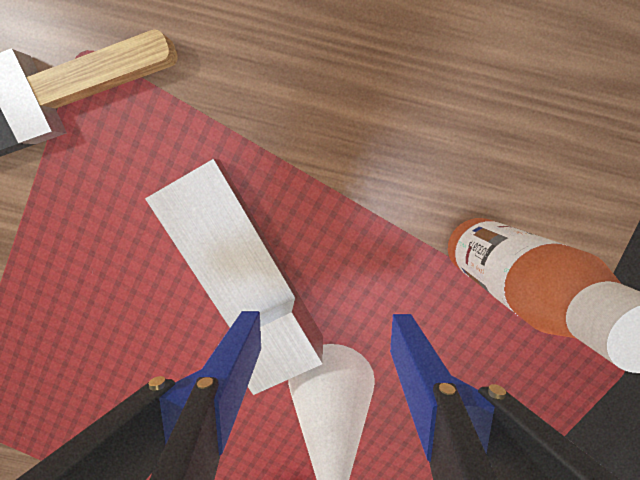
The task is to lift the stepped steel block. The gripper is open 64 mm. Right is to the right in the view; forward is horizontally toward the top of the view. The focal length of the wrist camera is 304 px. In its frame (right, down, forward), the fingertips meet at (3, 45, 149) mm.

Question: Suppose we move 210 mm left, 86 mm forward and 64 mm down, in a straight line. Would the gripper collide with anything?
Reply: No
